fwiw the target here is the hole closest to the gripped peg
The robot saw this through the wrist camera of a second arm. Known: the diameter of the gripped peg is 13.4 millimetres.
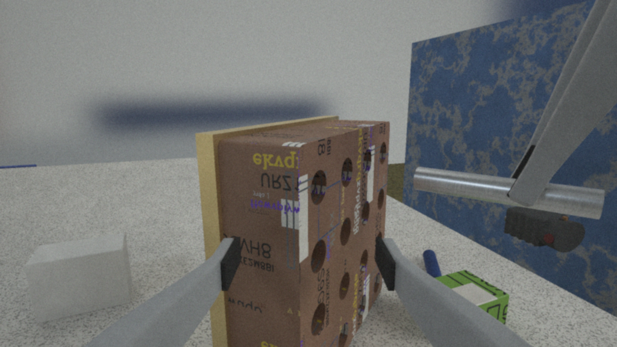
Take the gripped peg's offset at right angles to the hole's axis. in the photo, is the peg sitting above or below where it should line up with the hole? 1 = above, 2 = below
2
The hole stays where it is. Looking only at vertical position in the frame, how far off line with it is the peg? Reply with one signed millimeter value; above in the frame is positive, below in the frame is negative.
-7.0 mm
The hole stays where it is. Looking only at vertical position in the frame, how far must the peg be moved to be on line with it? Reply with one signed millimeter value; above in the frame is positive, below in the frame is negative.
+7.0 mm
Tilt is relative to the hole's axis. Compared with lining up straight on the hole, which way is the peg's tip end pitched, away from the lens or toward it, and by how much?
Away from the lens, 7.3°
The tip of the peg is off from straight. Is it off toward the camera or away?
away
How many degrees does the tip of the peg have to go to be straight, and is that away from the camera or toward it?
7.3°, toward the camera
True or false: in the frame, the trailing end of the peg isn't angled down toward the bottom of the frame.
False
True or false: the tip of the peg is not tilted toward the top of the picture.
False
